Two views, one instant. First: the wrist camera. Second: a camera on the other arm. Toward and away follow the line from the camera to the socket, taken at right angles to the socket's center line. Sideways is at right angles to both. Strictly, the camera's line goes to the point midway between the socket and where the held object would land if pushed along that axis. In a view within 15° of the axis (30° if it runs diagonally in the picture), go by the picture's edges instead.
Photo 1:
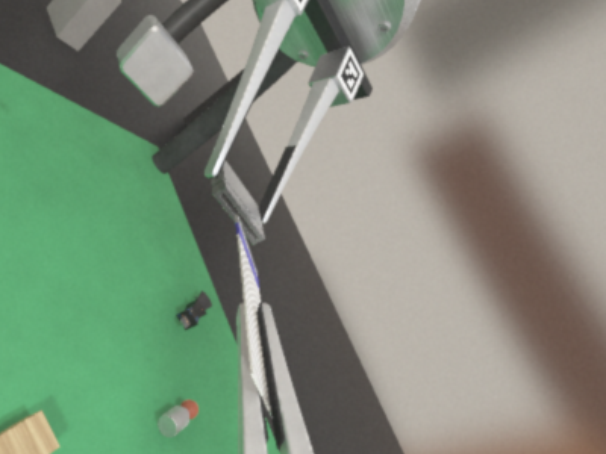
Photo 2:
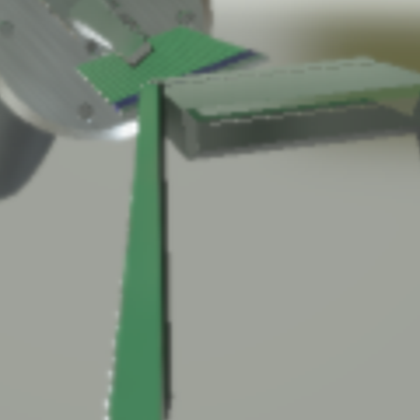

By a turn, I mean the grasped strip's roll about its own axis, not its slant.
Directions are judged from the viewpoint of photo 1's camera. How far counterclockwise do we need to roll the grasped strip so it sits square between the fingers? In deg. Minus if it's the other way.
-22.8
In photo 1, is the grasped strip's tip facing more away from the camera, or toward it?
Away
